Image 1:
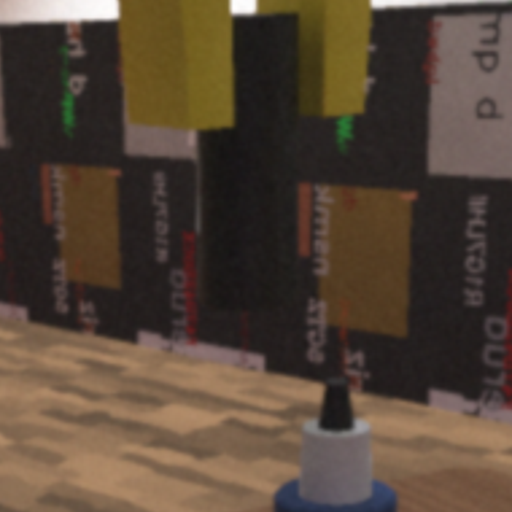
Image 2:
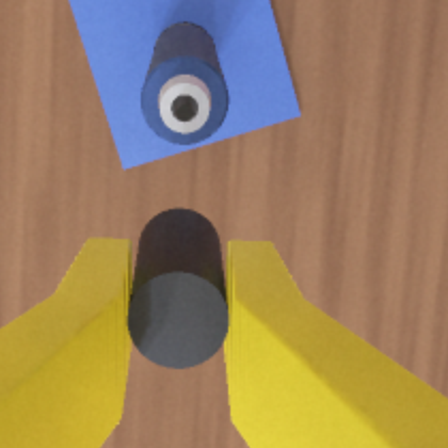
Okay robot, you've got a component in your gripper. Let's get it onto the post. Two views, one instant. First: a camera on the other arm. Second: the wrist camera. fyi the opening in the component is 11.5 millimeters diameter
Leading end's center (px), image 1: [248, 301]
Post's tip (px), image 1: [337, 381]
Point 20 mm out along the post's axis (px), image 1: [339, 233]
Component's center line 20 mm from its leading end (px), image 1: [247, 163]
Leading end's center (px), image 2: [179, 247]
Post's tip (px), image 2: [184, 113]
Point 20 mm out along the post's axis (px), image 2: [184, 131]
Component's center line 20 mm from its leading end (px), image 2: [178, 280]
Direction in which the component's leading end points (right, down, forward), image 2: [0.03, -0.29, 0.96]
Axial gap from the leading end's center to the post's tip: 7.2 mm
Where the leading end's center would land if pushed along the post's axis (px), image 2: [179, 237]
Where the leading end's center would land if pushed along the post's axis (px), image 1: [248, 349]

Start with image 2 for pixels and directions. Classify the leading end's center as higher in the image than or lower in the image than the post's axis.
Lower

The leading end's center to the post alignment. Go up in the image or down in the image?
Up

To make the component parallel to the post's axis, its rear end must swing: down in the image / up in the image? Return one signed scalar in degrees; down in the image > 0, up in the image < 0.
0.0
